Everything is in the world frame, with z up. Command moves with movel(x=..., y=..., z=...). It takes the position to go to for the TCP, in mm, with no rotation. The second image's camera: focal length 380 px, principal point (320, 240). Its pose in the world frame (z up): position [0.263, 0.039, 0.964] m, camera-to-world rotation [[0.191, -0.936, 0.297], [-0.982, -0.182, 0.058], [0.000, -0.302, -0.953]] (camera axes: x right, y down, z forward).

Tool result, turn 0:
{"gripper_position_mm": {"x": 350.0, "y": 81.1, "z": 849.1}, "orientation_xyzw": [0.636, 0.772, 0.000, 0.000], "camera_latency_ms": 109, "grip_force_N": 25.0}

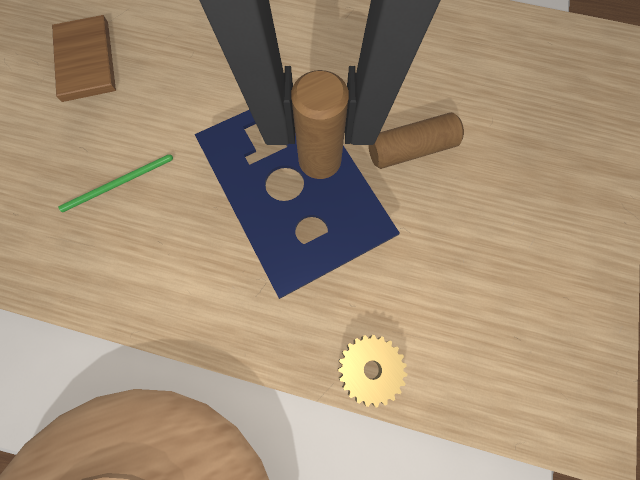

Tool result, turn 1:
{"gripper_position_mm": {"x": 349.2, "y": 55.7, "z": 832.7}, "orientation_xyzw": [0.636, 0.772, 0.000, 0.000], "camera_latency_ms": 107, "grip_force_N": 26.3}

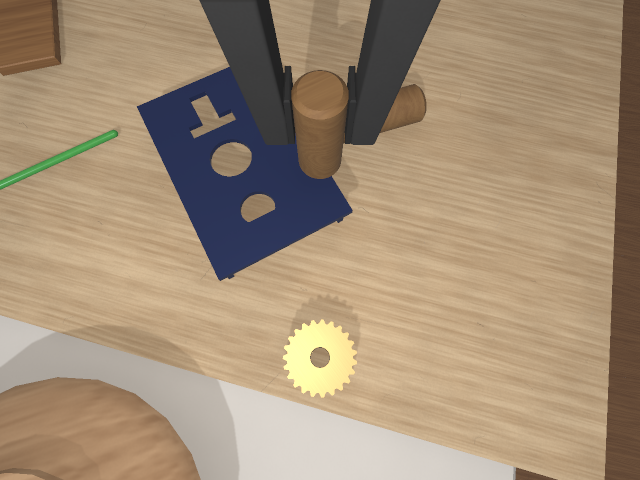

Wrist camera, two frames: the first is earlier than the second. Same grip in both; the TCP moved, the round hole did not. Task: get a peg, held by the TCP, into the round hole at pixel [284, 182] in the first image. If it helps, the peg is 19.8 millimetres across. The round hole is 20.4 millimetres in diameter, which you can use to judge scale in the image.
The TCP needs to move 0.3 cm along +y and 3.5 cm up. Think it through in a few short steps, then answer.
Now at {"x": 349.2, "y": 55.7, "z": 832.7}
Move by {"x": 0.0, "y": 3.0, "z": 35.0}
x: 349.2 + 0.0 = 349.2
y: 55.7 + 3.0 = 58.7
z: 832.7 + 35.0 = 867.7
=> movel(x=349.2, y=58.7, z=867.7)

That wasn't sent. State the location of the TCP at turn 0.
{"x": 350.0, "y": 81.1, "z": 849.1}
